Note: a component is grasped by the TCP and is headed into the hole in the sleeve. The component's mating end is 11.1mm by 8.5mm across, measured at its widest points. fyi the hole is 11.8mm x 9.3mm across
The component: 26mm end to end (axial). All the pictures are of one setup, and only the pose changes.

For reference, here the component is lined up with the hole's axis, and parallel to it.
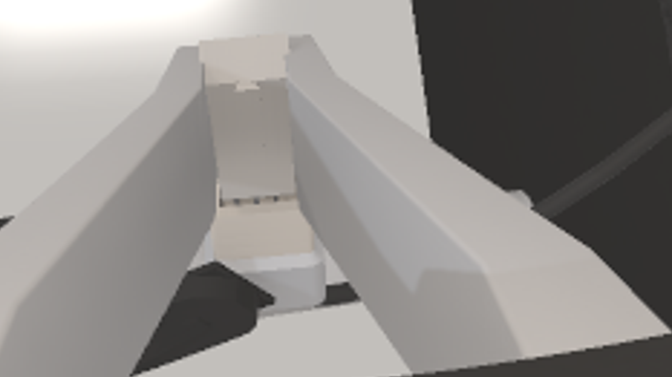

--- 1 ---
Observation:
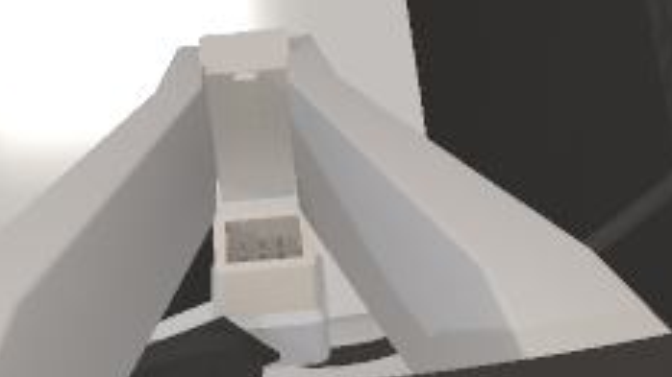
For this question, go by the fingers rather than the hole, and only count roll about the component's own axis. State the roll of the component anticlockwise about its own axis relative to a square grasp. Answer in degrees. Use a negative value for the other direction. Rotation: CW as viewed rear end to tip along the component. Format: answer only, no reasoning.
0.0
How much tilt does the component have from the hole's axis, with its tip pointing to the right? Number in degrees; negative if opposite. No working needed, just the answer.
0.1
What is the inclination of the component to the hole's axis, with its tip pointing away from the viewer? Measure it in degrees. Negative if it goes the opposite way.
-0.4
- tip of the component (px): [257, 181]
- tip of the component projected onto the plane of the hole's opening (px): [263, 240]
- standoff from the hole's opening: 13.7 mm

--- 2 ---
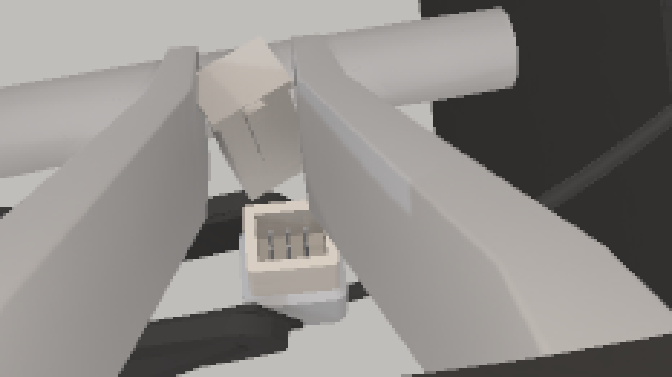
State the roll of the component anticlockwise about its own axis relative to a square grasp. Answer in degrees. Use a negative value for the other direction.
24.3
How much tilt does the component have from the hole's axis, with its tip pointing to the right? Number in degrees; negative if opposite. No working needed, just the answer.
7.6
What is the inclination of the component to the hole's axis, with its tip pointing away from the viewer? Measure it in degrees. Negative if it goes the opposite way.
0.6
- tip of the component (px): [270, 163]
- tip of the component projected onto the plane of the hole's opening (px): [277, 238]
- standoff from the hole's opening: 27.7 mm

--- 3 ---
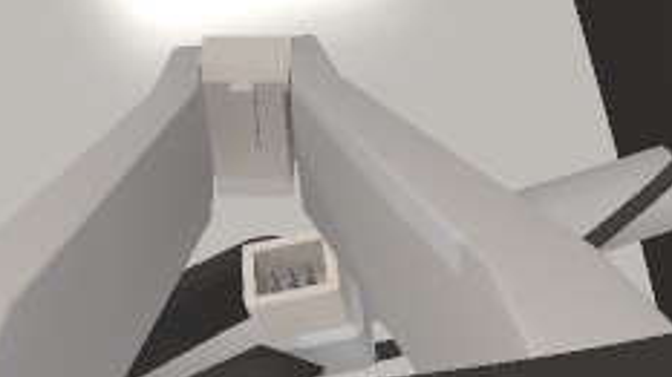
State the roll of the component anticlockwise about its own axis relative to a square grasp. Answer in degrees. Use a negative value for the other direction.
-8.2
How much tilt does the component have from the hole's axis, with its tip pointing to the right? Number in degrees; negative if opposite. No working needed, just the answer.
-10.5
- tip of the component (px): [257, 177]
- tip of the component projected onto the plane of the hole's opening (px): [292, 260]
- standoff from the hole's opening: 23.1 mm

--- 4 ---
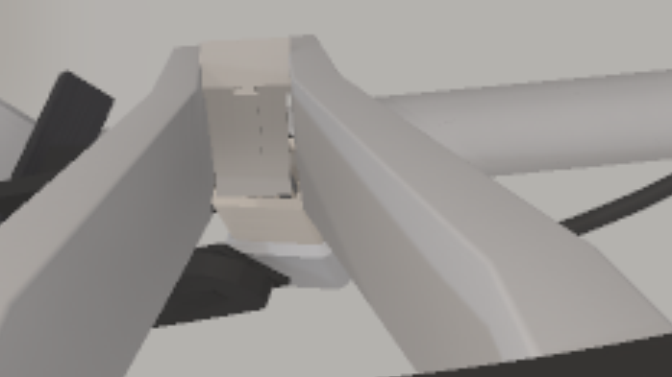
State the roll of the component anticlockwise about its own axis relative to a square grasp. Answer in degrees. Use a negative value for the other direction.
-2.8
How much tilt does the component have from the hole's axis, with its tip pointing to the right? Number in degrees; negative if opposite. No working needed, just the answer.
-13.9
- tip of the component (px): [253, 175]
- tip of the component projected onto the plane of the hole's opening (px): [261, 188]
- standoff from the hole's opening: 3.9 mm

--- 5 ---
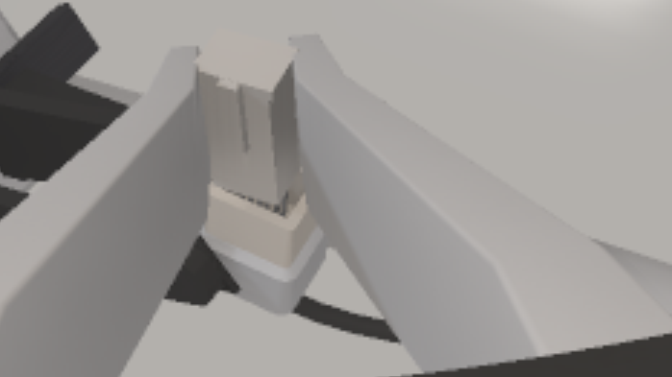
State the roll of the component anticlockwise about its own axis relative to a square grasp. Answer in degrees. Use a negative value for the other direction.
-29.0
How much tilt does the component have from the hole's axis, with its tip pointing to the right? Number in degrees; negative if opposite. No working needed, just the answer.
6.5
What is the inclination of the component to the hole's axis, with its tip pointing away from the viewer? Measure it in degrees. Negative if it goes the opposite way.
-3.7
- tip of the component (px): [257, 177]
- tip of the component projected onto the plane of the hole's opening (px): [255, 199]
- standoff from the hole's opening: 6.1 mm
